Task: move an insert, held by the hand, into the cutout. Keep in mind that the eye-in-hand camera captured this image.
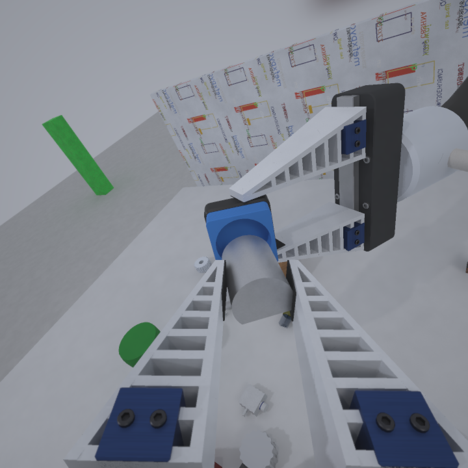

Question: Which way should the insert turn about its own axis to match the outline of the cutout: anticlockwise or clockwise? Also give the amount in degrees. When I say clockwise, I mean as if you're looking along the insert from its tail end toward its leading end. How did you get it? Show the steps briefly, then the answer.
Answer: Across its leading end, its midline runs from (222, 264) to (270, 250)
Matched to the cutout, that would run from (222, 263) to (271, 251)
So it's rolled about 2° anticlockwise
Answer: 2° clockwise

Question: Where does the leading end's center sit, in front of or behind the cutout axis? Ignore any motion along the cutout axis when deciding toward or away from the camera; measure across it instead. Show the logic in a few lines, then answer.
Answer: Leading end at (246, 257), cutout at (243, 243)
Gap along the axis ≈ 8.1 mm
Pushed straight in, it lands at (245, 249)
Its miss has a component of 6.3 px away from the viewer
Scale that way ≈ 1.48 px/mm
Offset = 6.3 / 1.48 = 4.3 mm
Answer: behind
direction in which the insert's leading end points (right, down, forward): [-0.14, -0.45, 0.88]
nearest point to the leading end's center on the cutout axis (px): (245, 251)
